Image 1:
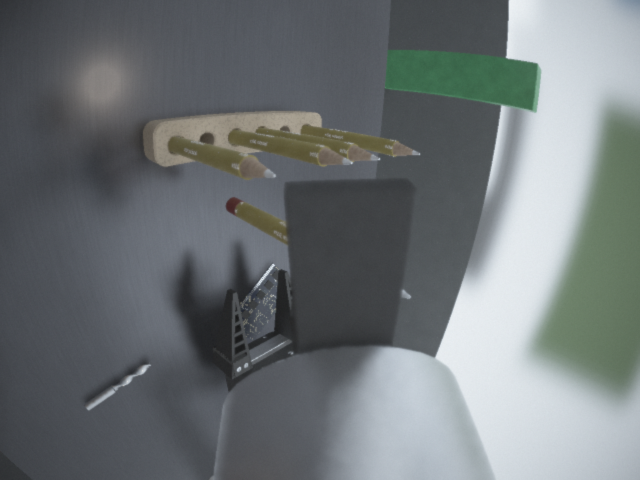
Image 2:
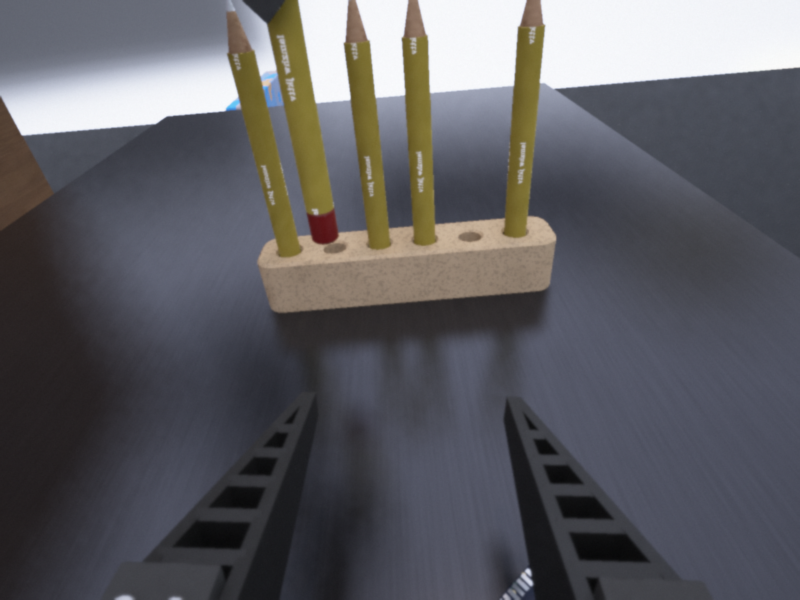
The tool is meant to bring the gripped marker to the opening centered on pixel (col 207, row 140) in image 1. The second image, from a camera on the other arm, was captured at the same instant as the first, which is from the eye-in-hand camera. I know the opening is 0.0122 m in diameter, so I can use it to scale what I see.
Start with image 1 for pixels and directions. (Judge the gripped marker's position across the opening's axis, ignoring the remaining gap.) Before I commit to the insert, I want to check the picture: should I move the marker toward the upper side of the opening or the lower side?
Move it toward the upper side in the picture.
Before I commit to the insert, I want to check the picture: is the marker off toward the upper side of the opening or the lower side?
It's off toward the lower side in the picture.
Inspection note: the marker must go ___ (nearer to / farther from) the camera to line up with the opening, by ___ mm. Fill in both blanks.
Nearer to, 23 mm
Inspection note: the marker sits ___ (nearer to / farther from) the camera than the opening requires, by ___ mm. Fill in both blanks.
Farther from, 23 mm
